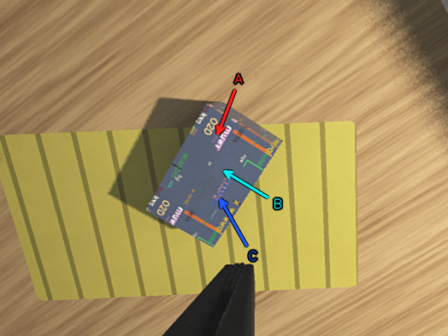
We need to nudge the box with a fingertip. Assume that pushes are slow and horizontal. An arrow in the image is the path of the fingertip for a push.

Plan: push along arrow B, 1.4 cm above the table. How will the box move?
It slides along with almost no turn.
